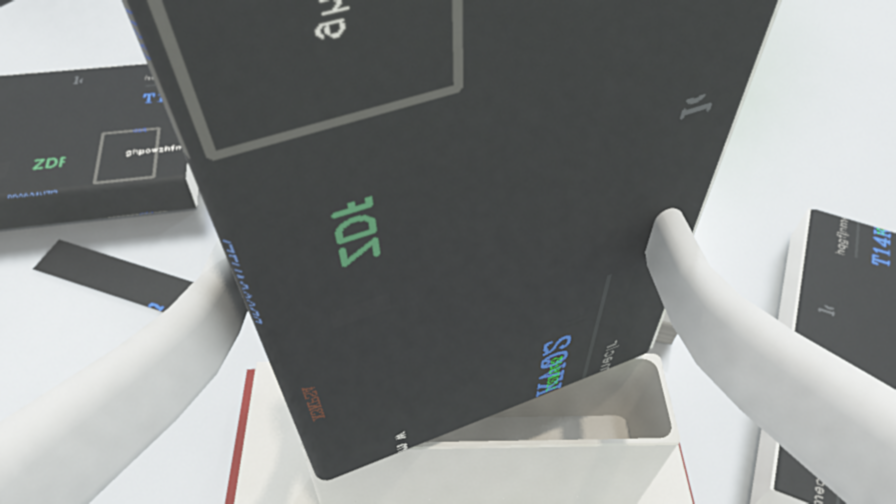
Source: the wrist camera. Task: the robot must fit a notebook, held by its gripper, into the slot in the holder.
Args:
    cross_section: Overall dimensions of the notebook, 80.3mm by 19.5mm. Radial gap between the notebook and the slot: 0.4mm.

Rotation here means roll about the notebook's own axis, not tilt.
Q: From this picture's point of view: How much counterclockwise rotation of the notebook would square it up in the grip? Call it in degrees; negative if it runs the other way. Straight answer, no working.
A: -22

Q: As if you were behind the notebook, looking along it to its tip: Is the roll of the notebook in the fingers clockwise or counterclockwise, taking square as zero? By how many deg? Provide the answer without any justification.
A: 22 deg counterclockwise

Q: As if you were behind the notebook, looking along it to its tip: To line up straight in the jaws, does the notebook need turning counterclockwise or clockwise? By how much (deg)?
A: 22 deg clockwise
